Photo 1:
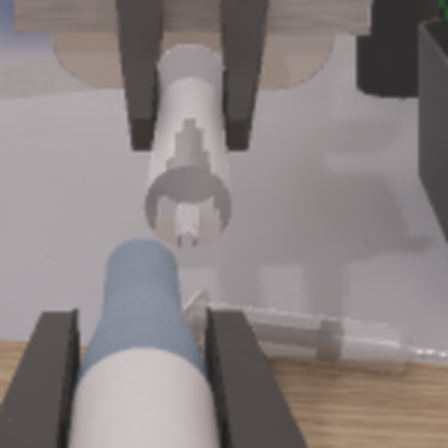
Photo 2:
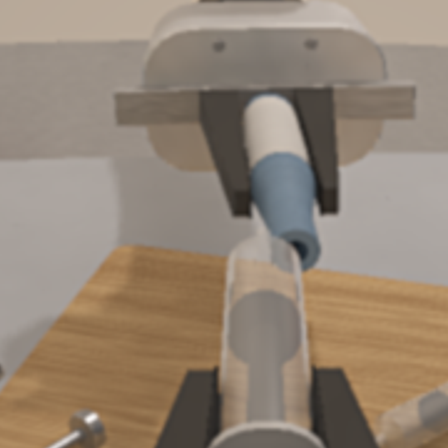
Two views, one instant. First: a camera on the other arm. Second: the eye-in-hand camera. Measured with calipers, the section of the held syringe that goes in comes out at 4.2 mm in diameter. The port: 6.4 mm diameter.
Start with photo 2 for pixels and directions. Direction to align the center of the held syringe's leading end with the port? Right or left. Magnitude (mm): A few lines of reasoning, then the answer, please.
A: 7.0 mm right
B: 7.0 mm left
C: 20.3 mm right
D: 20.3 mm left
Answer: Leading end at [263, 233], port at [295, 252]
Gap along the axis ≈ 0.2 mm
Pushed straight in, it lands at [263, 233]
Its miss has a component of 28.6 px left
Scale that way ≈ 4.08 px/mm
Offset = 28.6 / 4.08 = 7.0 mm
Answer: A
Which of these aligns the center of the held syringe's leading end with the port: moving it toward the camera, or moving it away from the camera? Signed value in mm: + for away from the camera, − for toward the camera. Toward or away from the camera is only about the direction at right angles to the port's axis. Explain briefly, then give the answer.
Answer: Photo 2: leading end at [263, 233], port at [295, 252]
Photo 1: leading end at [187, 241], port at [141, 270]
Let g be the gap along the axis, d the offset away from photo 2's camera, and s the offset to the right in photo 2
s ≈ -7.0 mm
In photo 2 it looks -6.0 mm out along the axis: 0.45 g + 0.89 d + 0.03 s = -6.0
In photo 1 it looks 5.1 mm out along the axis: 0.4 g - 0.9 d + 0.14 s = 5.1
Solving: g = 0.3 mm, d = -6.6 mm
Answer: +6.6
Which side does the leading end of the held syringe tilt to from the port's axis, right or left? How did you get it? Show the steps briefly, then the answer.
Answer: Leading end at [263, 233]
50 mm back along its center line: [264, 346]
If it were straight, that would be at [278, 342]
The difference has a component of 14.6 px left
At about 5.16 px/mm, that's 14.6 / 5.16 = 2.8 mm
Its back end leans asin(2.8 / 50) = 3° that way, so its leading end points right
Answer: right
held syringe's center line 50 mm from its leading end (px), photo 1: [189, 158]
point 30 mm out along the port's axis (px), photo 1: [140, 210]
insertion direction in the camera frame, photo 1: [0.02, 0.35, -0.94]
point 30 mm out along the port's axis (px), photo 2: [308, 313]
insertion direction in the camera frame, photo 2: [-0.10, -0.46, 0.88]
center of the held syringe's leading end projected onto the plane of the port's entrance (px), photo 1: [187, 241]
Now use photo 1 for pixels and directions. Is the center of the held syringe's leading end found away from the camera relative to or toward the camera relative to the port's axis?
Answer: toward
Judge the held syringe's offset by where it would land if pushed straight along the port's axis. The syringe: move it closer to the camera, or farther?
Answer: Farther
